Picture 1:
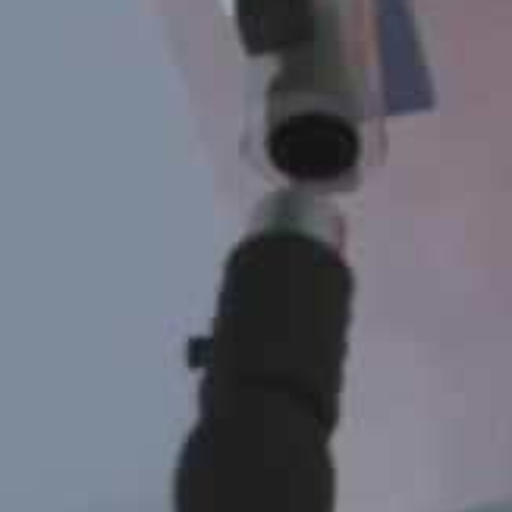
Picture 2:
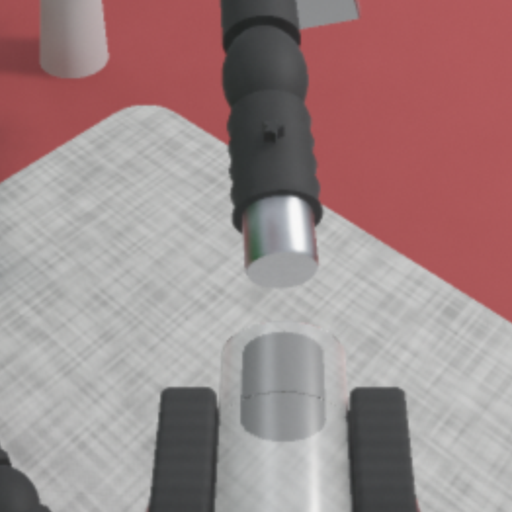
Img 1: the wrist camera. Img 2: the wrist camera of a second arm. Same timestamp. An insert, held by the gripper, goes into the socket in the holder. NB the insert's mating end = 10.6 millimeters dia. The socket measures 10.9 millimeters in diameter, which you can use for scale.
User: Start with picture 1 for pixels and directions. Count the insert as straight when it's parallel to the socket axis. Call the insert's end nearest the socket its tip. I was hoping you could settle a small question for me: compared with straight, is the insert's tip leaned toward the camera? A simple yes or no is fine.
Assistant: No

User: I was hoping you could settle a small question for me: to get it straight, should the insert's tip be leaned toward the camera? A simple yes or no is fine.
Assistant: Yes

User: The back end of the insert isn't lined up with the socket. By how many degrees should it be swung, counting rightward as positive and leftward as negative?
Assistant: +8°

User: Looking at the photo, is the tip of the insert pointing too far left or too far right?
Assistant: It's pointing too far right.

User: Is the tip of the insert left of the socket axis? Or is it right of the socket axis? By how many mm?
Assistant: 2.1 mm left

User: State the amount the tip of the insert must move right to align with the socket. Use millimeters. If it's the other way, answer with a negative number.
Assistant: 2.1

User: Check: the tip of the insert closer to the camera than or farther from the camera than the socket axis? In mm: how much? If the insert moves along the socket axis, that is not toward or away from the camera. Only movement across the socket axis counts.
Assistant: 0.4 mm farther
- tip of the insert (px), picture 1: [297, 223]
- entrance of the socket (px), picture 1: [313, 147]
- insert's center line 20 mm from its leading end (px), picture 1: [275, 360]
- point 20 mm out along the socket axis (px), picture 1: [320, 278]
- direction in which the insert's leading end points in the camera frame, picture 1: [0.19, -0.51, 0.84]
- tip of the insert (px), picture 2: [282, 270]
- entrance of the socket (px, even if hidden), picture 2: [282, 355]
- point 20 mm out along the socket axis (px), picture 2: [282, 232]
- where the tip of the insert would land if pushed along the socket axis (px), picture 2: [282, 346]
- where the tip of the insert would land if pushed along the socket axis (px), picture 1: [295, 150]
